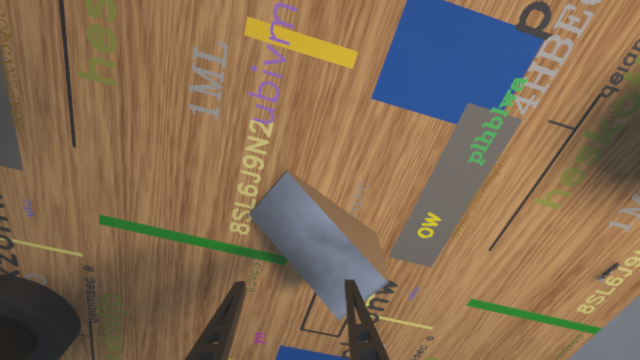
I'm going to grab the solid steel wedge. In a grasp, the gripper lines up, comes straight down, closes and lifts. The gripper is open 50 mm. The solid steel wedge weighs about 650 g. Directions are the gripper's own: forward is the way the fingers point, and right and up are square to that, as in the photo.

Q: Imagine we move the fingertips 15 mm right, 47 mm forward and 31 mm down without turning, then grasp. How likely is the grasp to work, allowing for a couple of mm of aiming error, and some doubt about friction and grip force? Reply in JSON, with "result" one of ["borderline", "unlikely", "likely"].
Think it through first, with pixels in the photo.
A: Open fingertips: [289, 264] and [362, 262]
Their height above the table: 15 mm
Way in: a finger hits the solid steel wedge at [372, 294].
Answer: {"result": "unlikely"}
